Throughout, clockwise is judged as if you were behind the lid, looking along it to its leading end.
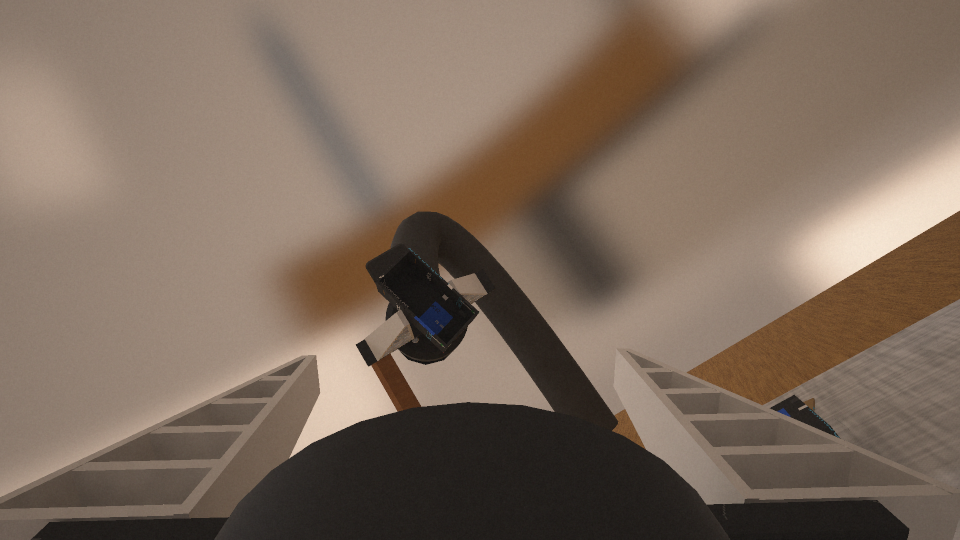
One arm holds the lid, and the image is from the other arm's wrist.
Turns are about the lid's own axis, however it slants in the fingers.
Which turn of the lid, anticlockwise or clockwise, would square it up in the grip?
Anticlockwise
